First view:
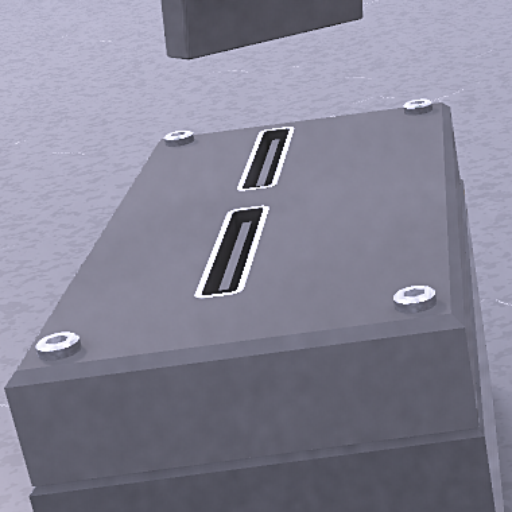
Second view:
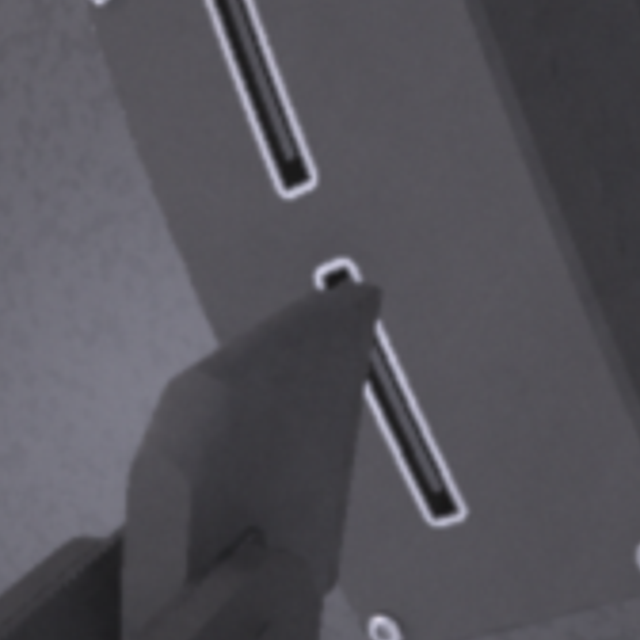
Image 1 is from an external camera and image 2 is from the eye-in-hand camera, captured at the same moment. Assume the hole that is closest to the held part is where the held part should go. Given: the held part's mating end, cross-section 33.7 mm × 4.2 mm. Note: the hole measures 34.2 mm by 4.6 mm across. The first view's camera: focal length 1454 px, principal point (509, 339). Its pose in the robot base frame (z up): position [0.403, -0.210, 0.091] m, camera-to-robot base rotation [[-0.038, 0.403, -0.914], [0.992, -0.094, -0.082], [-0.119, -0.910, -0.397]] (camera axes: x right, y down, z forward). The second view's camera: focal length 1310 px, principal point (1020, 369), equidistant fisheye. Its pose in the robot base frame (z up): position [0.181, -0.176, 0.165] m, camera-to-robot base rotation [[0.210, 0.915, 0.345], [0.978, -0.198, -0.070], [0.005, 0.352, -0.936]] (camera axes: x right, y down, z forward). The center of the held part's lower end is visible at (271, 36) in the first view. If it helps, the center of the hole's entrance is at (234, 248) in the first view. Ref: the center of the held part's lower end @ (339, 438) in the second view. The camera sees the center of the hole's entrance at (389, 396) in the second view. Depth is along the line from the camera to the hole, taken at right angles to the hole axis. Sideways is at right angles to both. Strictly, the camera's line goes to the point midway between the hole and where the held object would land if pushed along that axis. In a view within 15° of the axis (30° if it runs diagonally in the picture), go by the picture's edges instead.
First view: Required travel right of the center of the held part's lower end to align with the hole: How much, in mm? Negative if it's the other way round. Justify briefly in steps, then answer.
Leading end at (271, 36), hole at (234, 248)
Gap along the axis ≈ 27.0 mm
Pushed straight in, it lands at (307, 230)
Its miss has a component of 74.3 px right
Scale that way ≈ 7.38 px/mm
Offset = 74.3 / 7.38 = 10.1 mm
=> -10.1
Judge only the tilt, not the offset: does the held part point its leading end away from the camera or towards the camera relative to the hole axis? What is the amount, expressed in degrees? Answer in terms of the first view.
1° towards
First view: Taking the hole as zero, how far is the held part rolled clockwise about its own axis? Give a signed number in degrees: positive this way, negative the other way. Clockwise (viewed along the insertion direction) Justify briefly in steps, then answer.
Across its leading end, its midline runs from (259, 35) to (283, 38)
Matched to the hole, that would run from (255, 37) to (287, 36)
So it's rolled about 37° clockwise
=> +37
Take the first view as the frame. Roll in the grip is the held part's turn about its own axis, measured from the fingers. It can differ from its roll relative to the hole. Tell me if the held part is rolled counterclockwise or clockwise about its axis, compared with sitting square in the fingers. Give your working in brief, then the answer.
Across its leading end, its midline runs from (259, 35) to (283, 38)
Square in the fingers, that would run from (256, 36) to (286, 37)
So it's rolled about 19° clockwise
=> clockwise
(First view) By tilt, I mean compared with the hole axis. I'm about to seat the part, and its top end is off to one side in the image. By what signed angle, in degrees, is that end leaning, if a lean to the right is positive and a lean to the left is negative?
6°
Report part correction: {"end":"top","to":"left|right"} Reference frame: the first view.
{"end":"top","to":"left"}
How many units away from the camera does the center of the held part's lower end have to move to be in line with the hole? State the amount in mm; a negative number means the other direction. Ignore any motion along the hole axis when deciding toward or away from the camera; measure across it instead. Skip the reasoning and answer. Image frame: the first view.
-1.9
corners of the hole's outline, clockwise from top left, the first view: (233, 211), (264, 207), (236, 291), (200, 296)
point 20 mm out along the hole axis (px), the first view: (205, 105)
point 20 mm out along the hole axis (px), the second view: (315, 464)
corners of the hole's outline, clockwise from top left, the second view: (318, 274), (347, 262), (462, 513), (433, 522)
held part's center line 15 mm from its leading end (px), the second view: (278, 496)
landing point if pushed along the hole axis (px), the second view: (440, 347)
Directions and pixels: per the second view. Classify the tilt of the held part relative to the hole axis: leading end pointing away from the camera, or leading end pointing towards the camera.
away
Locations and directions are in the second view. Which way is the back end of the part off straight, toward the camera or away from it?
Toward the camera, by 6°.
